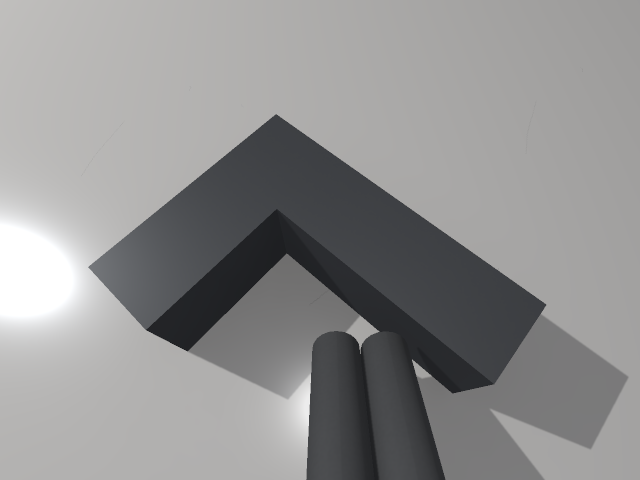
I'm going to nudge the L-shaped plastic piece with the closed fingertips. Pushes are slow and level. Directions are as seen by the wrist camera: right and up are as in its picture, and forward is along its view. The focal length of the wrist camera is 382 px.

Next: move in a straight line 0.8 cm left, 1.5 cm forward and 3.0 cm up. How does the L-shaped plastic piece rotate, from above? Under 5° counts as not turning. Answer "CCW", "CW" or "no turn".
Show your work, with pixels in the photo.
The push goes from [359, 356] to [331, 249].
In the photo, it goes mostly up.
The center of mass is at [310, 252].
The push's line passes right of the center of mass.
Pushing up, right of the center of mass, turns it counterclockwise.
Answer: CCW
